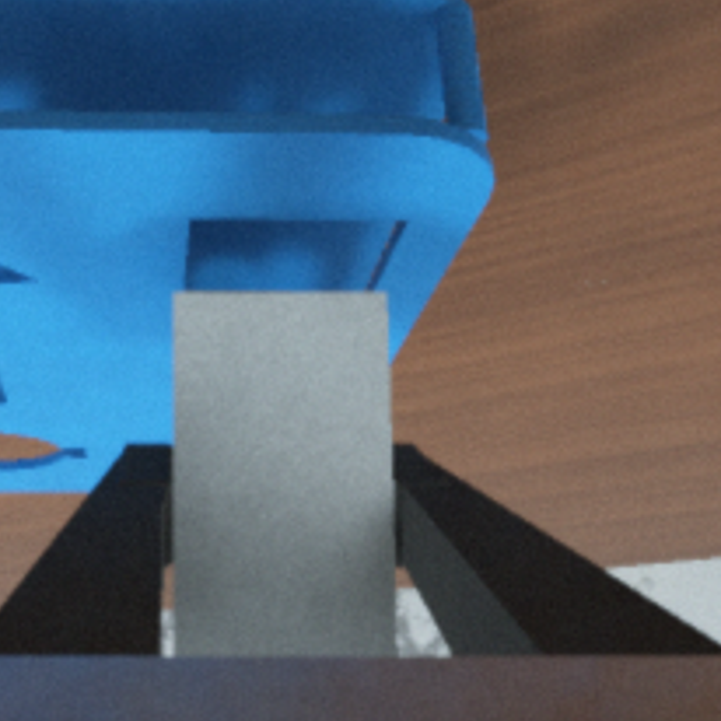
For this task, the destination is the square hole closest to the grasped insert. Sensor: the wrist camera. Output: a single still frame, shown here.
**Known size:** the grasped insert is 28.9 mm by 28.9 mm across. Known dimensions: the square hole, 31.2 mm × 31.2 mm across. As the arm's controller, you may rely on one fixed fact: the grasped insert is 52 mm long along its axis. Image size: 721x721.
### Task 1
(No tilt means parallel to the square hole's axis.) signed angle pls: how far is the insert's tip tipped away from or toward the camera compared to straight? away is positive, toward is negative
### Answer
-13°
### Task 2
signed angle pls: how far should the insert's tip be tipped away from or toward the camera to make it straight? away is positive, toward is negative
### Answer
+13°
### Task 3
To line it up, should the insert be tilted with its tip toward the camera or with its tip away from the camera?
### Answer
Tilt it 13° with its tip away from the camera.
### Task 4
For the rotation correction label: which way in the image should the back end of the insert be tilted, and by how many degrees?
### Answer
Right, 2°
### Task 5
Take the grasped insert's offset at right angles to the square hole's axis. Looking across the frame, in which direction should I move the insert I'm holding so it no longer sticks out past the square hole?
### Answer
To the right.
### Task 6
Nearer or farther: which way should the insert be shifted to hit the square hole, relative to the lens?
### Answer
Farther
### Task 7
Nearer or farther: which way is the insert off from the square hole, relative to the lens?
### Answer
Nearer
